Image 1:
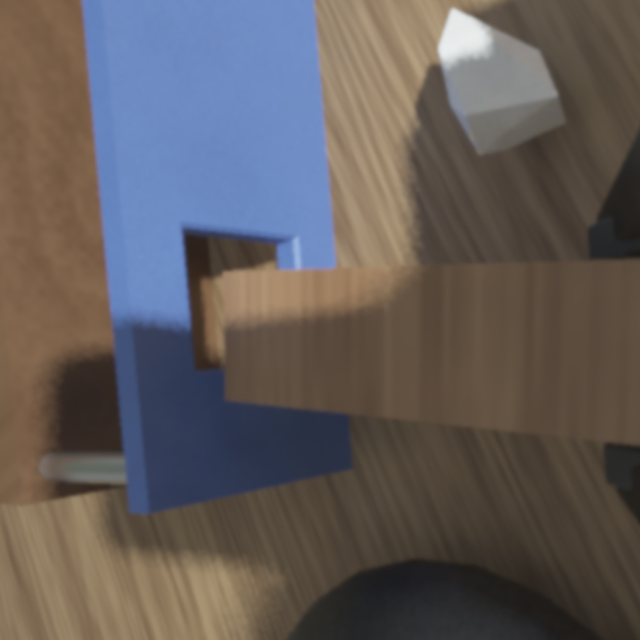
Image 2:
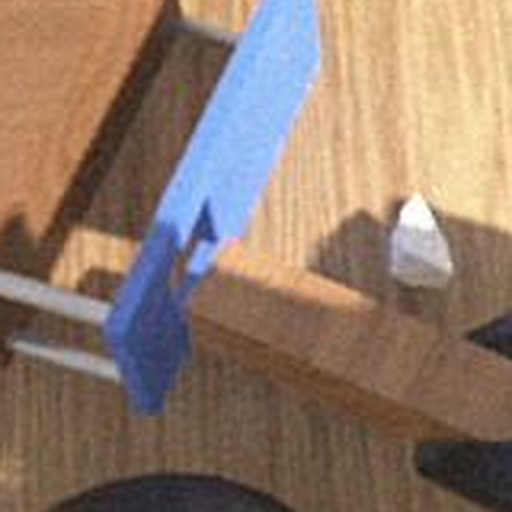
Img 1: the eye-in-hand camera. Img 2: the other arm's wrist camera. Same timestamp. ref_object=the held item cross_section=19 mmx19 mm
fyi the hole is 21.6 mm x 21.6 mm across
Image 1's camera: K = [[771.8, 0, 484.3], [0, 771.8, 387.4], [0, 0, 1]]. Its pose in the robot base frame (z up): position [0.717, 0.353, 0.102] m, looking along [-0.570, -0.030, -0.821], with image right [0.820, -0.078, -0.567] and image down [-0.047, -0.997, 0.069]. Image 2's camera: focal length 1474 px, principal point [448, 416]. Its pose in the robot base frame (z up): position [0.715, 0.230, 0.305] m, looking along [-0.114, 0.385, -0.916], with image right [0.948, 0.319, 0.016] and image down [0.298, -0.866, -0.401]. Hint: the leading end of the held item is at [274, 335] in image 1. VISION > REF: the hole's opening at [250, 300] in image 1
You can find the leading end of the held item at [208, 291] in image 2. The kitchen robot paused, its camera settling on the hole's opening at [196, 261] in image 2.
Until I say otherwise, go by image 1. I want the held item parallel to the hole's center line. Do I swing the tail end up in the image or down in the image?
Up
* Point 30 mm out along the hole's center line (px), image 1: [389, 276]
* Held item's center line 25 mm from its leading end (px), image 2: [310, 336]
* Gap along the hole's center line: 5.5 mm
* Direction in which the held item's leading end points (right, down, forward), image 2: [-0.91, -0.40, 0.13]
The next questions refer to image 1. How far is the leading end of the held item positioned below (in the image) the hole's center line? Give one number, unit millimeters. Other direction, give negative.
+6.1
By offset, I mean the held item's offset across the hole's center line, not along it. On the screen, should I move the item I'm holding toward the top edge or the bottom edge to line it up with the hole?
top
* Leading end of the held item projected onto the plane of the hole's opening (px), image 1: [251, 338]
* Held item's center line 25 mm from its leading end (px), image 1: [397, 340]
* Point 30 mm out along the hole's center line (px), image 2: [323, 301]
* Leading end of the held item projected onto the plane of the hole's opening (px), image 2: [185, 283]
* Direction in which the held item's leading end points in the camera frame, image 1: [-0.84, -0.06, 0.54]
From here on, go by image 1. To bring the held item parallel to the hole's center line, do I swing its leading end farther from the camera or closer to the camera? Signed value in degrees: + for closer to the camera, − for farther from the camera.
-1
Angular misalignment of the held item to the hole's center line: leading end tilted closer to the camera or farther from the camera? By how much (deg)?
1 degree closer
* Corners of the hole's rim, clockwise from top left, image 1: [184, 226], [295, 239], [306, 364], [197, 370]
